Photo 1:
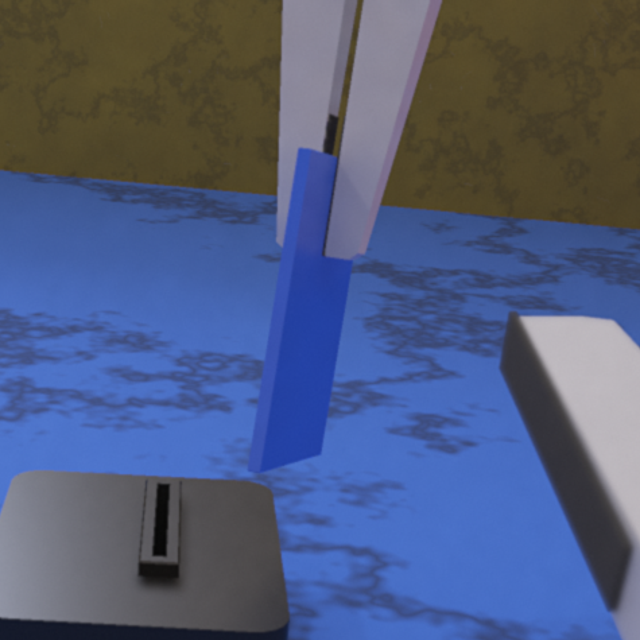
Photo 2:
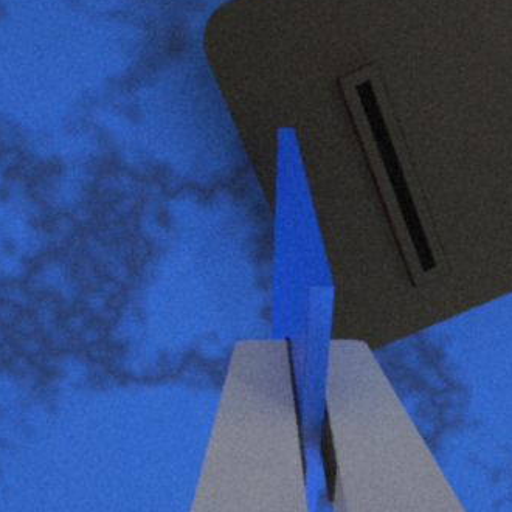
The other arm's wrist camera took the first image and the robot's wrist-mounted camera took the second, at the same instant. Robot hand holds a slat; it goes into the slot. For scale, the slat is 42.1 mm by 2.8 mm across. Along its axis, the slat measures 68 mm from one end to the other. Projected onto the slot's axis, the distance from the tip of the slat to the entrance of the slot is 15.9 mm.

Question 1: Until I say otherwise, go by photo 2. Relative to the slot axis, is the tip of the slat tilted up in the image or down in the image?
Up
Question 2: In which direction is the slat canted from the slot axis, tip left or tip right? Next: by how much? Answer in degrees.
Right, 0.6°
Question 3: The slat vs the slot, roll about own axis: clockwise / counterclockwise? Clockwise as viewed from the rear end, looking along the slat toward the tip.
Clockwise
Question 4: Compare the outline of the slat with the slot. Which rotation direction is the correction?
Counterclockwise
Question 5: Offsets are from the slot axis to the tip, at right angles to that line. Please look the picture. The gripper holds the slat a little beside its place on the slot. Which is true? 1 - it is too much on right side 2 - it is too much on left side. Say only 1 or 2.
2
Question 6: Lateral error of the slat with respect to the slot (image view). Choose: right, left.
Left
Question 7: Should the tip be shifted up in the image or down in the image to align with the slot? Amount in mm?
Up, 9.3 mm
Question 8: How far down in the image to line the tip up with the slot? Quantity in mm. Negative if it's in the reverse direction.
-9.3
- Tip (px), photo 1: x=286, y=462
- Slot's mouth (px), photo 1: x=161, y=517
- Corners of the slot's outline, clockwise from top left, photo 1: x=156, y=483, x=170, y=483, x=166, y=557, x=151, y=556
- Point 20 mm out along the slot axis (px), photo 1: x=165, y=436
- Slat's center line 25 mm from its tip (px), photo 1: x=304, y=352
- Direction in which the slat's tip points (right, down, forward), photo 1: [-0.14, 0.98, 0.14]
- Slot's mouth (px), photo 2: x=397, y=180
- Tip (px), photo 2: x=281, y=236
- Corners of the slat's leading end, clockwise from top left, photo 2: x=278, y=127, x=293, y=127, x=285, y=329, x=271, y=329
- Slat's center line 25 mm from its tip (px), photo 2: x=289, y=291
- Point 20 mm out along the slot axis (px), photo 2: x=419, y=190
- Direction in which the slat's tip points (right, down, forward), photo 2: [0.00, -0.54, 0.84]
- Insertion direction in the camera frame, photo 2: [-0.01, -0.35, 0.94]
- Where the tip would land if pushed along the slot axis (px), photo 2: x=276, y=224
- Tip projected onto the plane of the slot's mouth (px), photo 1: x=281, y=527
